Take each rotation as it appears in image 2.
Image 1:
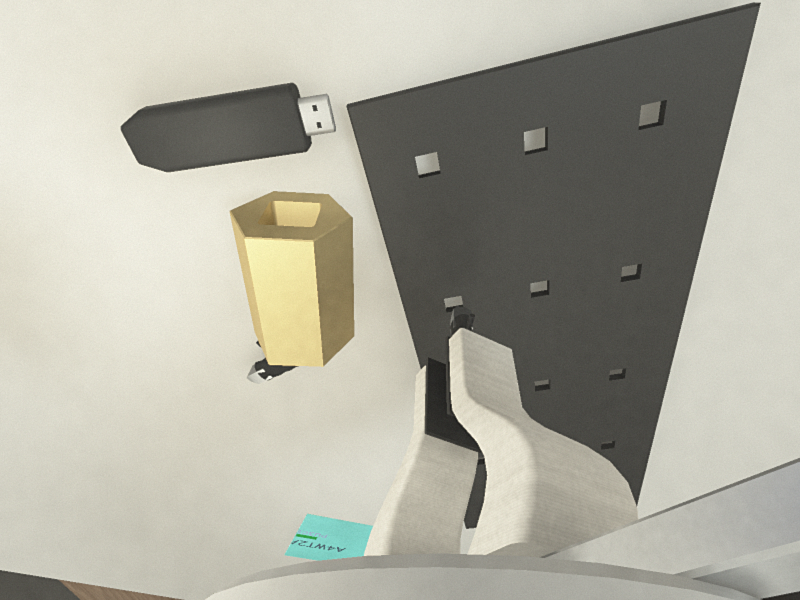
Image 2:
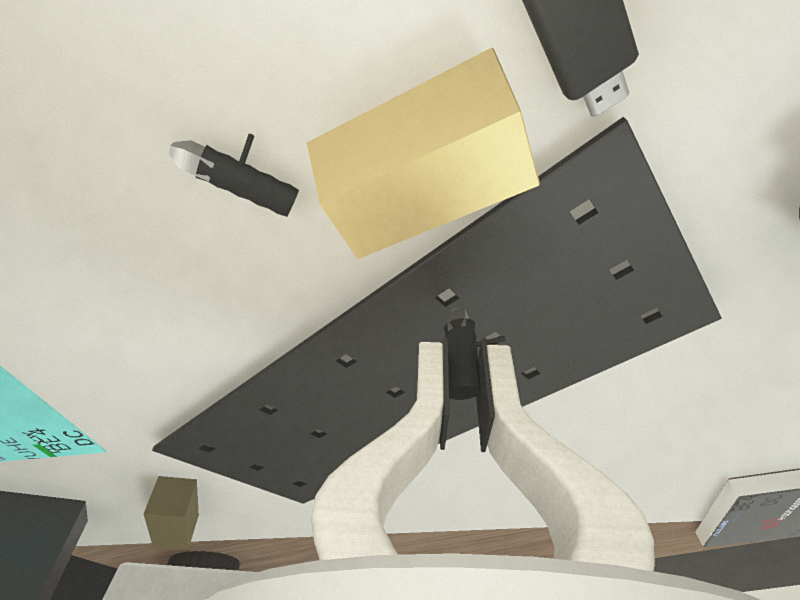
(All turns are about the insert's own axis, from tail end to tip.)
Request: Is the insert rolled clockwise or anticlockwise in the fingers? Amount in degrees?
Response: 22° anticlockwise
